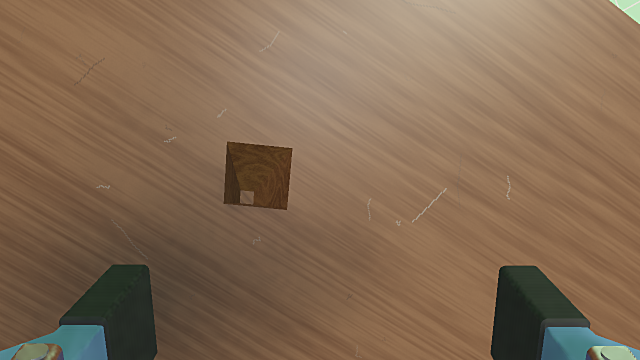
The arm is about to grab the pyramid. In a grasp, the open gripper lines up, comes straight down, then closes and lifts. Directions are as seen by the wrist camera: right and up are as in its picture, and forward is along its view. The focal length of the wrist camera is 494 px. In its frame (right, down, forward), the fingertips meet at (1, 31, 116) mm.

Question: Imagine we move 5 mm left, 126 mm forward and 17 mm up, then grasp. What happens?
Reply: It's held firmly, and lifts cleanly.

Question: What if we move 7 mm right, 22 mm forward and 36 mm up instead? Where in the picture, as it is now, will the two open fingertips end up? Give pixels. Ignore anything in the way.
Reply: (206, 161) and (492, 162)

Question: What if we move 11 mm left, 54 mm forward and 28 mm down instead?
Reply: (175, 349) and (407, 350)
